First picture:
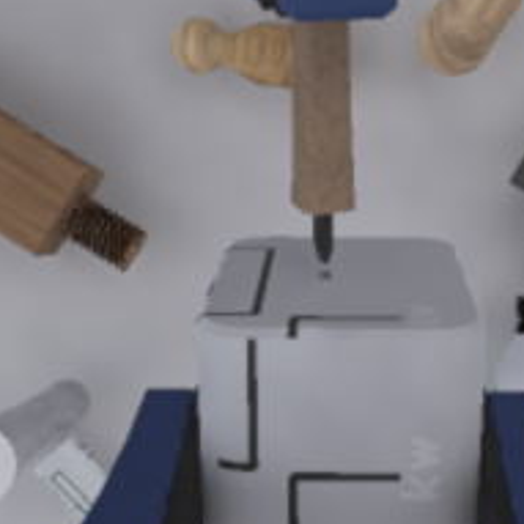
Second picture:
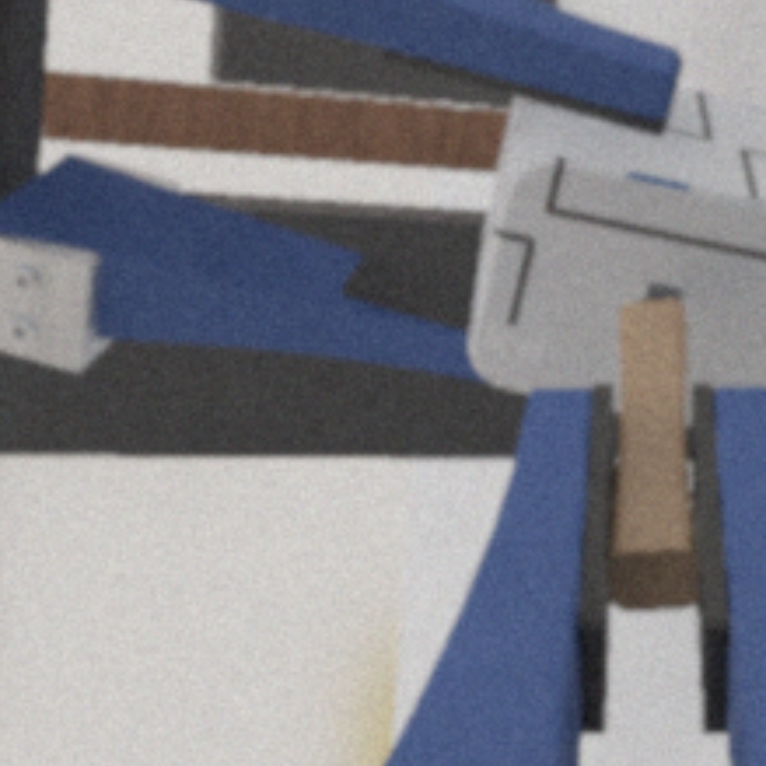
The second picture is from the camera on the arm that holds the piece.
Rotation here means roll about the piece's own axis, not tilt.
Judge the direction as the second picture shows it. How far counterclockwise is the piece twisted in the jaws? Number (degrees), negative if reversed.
+4.7
